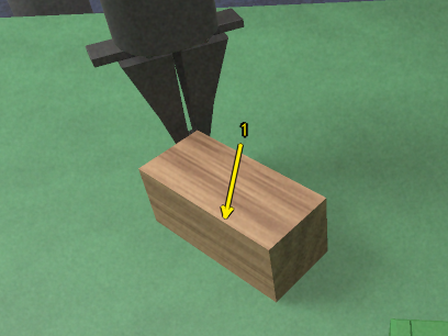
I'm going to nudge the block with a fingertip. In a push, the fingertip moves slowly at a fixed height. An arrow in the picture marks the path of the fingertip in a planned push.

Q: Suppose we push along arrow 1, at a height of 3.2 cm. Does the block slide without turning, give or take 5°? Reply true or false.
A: false
